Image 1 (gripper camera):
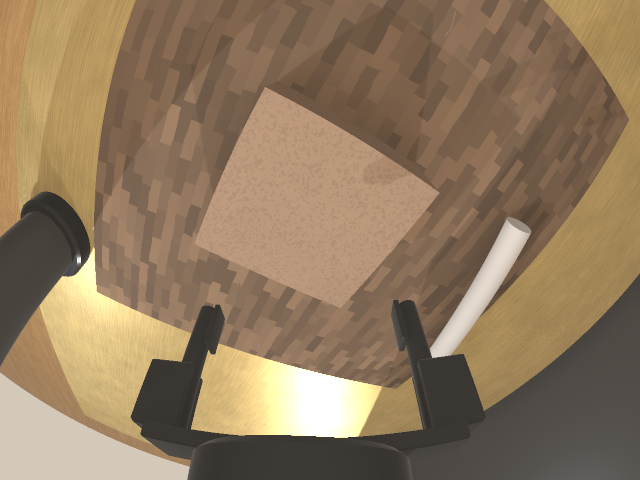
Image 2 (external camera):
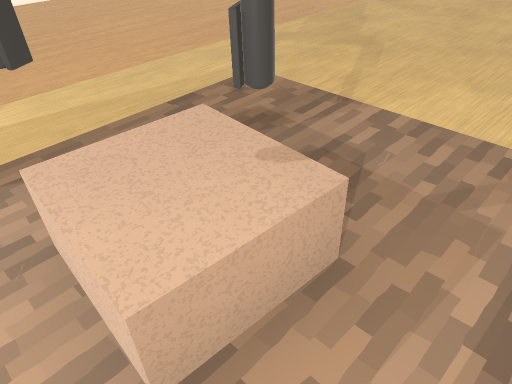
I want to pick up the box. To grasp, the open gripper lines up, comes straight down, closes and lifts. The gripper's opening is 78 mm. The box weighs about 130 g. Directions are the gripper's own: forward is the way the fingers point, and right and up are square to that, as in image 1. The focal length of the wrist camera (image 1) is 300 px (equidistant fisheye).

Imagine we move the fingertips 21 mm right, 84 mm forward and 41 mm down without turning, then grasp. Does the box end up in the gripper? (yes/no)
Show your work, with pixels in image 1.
Open fingertips: [288, 266] and [391, 262]
Their height above the table: 15 mm
Way in: clear.
The fingers overlap it by 33 mm from their tips.
They only catch its edge, so the first finger pushes it aside.
Answer: no
